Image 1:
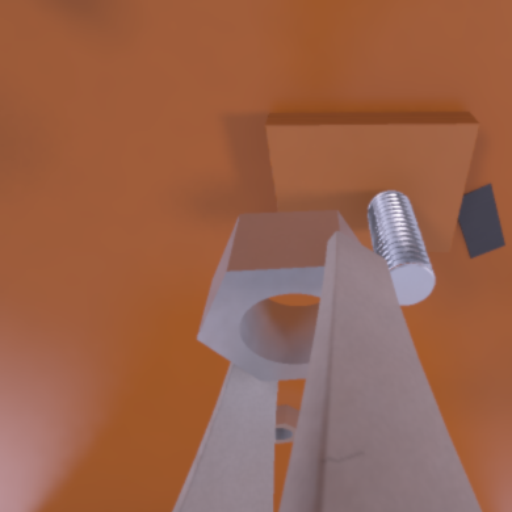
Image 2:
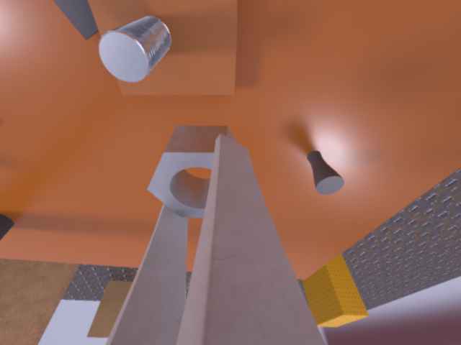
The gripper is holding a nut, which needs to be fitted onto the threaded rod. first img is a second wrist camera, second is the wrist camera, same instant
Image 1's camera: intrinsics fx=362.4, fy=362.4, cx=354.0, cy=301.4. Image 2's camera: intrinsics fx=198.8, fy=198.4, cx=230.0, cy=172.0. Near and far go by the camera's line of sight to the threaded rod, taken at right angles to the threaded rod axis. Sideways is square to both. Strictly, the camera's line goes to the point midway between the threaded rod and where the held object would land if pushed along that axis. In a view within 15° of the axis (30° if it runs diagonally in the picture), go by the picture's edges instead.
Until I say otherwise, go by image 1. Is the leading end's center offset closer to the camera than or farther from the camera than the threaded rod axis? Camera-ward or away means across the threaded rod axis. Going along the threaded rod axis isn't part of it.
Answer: Closer

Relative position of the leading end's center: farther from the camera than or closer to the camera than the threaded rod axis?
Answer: Closer

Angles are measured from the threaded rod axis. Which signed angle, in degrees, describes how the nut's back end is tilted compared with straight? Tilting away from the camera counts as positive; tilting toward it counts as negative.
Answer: +2°

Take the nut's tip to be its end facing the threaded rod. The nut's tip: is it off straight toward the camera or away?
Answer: Toward, by 2°.

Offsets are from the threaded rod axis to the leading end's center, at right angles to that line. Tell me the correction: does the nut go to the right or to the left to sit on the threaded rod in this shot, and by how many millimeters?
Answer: To the right, 29.2 millimeters

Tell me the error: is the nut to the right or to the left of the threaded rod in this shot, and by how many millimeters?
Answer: To the left, 29.2 millimeters

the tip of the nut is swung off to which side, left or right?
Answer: left

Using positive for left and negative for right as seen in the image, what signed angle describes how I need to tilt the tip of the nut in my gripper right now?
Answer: -2°
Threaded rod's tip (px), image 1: x=407, y=286
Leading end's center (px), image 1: x=297, y=273
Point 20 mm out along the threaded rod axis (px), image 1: x=418, y=330
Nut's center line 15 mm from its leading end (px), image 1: x=296, y=324
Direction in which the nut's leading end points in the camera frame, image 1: [-0.09, -0.71, 0.69]
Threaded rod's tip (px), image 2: x=123, y=59
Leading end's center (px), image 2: x=205, y=160
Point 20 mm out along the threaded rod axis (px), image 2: x=102, y=74
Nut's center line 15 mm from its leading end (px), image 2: x=200, y=186
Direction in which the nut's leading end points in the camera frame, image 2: [0.01, -0.66, 0.75]
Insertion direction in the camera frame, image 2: [-0.03, -0.68, 0.73]
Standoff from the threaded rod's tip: 28.9 mm
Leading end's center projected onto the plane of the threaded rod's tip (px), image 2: x=208, y=125
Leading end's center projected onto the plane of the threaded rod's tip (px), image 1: x=303, y=208
